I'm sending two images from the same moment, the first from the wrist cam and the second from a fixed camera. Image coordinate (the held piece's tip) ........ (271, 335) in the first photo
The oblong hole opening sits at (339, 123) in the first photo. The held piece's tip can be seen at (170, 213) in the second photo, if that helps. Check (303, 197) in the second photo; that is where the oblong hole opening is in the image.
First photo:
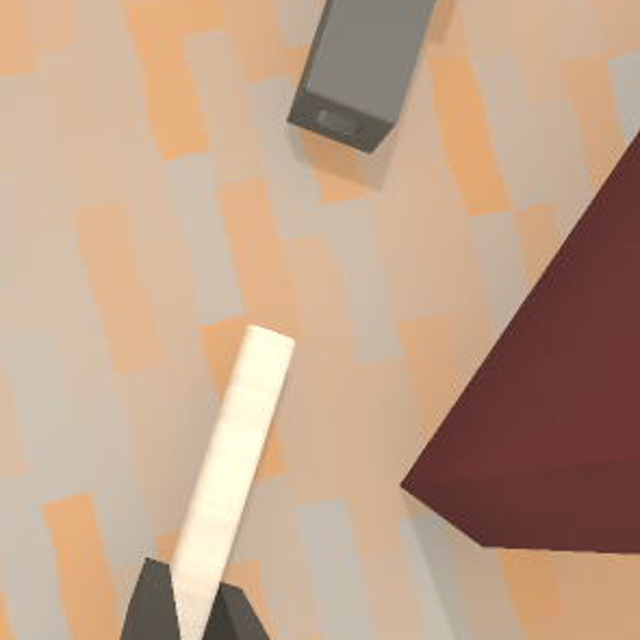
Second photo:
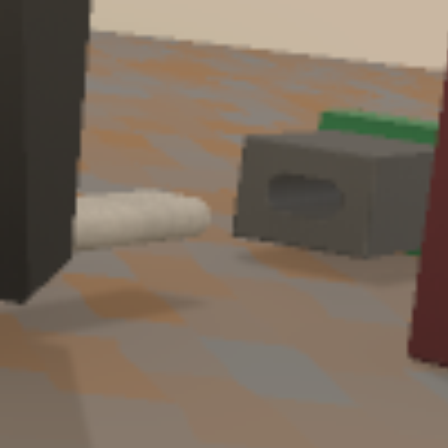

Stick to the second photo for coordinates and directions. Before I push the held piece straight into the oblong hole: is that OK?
Yes. It's lined up and straight, so slide it straight in.
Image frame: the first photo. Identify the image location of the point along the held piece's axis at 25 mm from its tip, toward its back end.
(232, 457)
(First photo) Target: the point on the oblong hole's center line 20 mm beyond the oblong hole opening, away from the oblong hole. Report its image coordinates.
(309, 217)
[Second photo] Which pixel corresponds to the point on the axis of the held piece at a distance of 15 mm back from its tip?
(118, 219)
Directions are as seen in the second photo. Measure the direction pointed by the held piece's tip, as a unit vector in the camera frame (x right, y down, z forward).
[0.47, -0.04, 0.88]
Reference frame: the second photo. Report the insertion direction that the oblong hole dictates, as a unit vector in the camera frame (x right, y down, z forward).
[0.47, -0.04, 0.88]
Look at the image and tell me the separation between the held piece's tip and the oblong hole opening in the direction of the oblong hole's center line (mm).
44.6
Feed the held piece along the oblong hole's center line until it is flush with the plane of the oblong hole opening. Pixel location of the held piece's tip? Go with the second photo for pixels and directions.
(303, 197)
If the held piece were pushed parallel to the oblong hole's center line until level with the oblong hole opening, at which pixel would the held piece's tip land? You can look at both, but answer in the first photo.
(339, 124)
